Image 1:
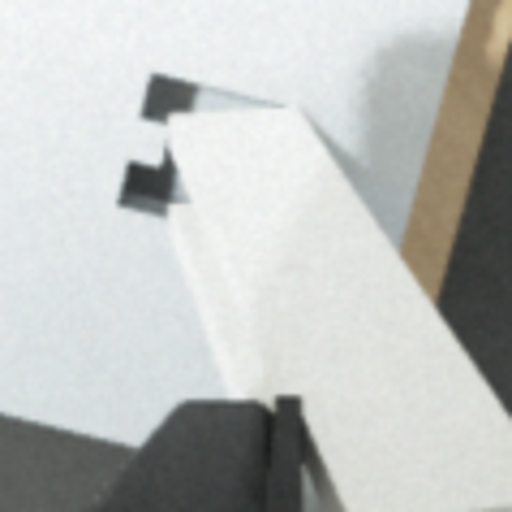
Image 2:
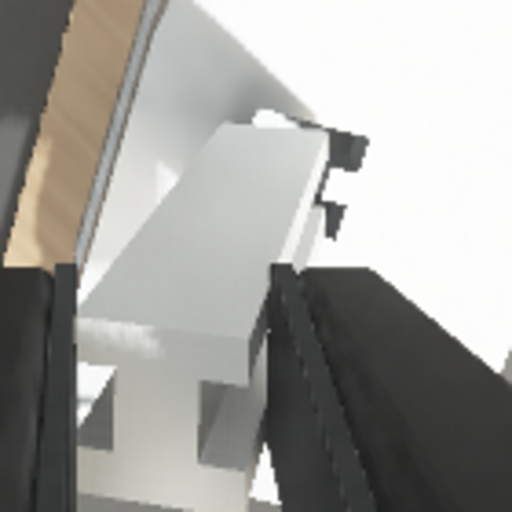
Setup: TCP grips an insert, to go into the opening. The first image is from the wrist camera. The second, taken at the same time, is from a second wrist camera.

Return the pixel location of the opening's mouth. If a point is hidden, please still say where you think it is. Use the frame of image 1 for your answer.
(201, 156)

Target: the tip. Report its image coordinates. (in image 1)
(233, 171)

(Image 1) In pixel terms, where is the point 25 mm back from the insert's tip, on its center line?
(294, 290)

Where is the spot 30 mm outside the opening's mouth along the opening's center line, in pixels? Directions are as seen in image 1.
(174, 241)

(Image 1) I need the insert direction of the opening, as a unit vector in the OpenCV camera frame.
[-0.02, -0.11, 0.99]

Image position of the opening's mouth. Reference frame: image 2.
(297, 175)

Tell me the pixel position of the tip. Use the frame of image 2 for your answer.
(273, 178)

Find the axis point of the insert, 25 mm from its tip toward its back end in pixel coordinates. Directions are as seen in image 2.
(241, 242)

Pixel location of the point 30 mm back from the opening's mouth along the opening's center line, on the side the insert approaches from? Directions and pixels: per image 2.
(341, 308)

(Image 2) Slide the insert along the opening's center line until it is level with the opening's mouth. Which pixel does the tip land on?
(270, 168)

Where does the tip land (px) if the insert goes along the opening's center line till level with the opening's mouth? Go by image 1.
(234, 164)

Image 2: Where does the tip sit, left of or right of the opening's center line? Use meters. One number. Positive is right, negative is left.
-0.0028

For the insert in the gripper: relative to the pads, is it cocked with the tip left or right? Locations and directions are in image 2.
right

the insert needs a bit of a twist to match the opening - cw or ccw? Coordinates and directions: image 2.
cw

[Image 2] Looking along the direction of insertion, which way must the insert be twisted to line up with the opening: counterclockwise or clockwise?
clockwise

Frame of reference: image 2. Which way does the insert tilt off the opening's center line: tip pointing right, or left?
right

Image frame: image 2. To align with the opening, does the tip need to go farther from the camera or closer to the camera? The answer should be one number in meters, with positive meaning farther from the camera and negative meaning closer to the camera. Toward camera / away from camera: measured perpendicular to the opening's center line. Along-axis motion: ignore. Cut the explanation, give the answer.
0.0018

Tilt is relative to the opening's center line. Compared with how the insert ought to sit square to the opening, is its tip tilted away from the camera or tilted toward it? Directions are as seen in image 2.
Away from the camera

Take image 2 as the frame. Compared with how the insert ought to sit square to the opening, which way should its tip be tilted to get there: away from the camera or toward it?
Toward it
